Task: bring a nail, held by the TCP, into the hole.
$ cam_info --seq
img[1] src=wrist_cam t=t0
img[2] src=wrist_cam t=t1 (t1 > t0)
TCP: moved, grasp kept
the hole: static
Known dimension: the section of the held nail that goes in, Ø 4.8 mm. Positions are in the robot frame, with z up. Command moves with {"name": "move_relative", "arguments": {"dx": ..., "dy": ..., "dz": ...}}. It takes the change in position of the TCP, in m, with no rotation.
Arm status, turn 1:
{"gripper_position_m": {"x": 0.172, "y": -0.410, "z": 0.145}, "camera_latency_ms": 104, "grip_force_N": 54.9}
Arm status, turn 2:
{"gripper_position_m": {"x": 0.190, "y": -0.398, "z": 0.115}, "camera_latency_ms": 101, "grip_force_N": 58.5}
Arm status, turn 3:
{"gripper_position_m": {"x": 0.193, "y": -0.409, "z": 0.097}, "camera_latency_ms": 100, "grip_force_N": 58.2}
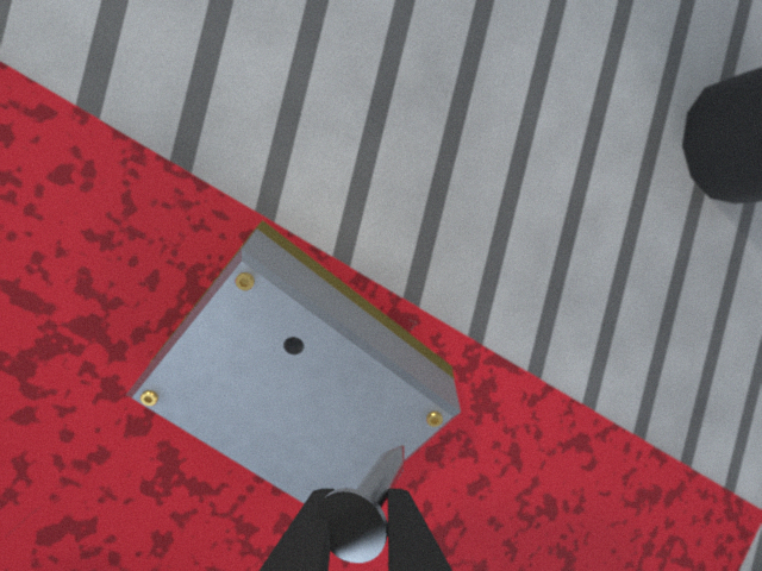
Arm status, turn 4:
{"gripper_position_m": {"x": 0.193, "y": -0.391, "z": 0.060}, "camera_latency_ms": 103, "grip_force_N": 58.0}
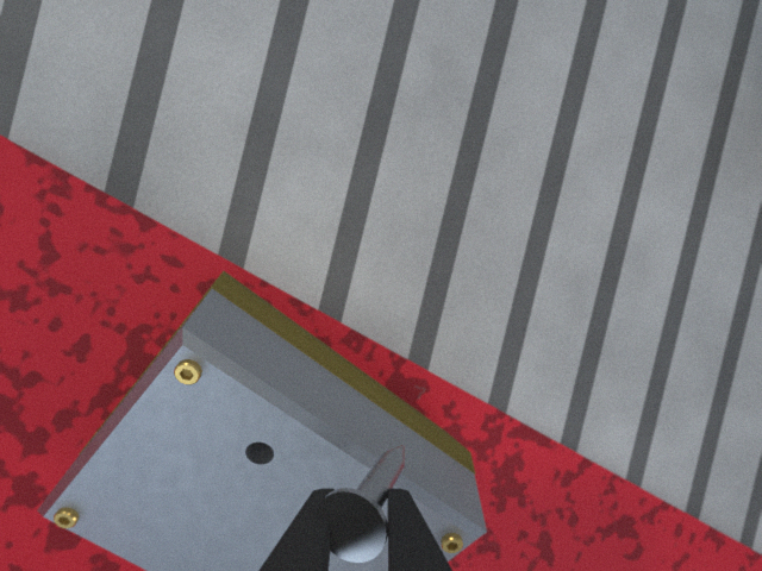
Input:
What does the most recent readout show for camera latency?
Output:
103 ms
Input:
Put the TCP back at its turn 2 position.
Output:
{"name": "move_relative", "arguments": {"dx": -0.003, "dy": -0.007, "dz": 0.055}}
